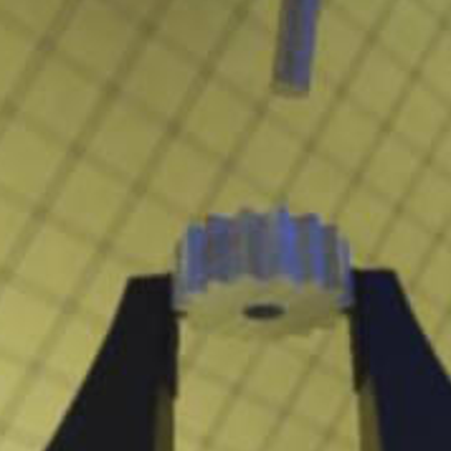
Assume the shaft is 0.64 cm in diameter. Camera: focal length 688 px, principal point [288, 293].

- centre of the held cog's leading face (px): [261, 250]
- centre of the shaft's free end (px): [289, 91]
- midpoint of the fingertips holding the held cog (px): [262, 282]
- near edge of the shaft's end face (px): [290, 83]
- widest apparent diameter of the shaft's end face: 40 px
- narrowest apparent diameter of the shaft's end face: 15 px
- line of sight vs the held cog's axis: 63°
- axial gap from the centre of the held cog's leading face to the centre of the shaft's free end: 2.64 cm
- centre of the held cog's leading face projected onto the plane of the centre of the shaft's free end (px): [281, 90]

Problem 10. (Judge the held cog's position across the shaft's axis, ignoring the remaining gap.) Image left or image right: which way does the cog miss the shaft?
Image left

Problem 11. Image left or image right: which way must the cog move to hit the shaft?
Image right

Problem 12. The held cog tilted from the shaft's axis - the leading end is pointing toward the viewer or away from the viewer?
away

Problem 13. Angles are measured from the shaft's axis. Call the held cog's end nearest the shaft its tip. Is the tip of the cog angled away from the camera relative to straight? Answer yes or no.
yes

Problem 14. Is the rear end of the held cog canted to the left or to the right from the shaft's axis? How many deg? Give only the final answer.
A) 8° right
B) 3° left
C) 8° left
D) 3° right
A
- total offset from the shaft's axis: 0.13 cm
